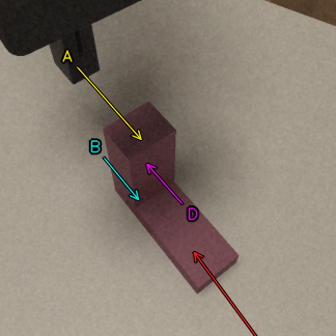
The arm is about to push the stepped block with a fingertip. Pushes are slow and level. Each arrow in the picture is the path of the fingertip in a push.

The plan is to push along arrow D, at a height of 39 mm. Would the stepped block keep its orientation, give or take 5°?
Yes
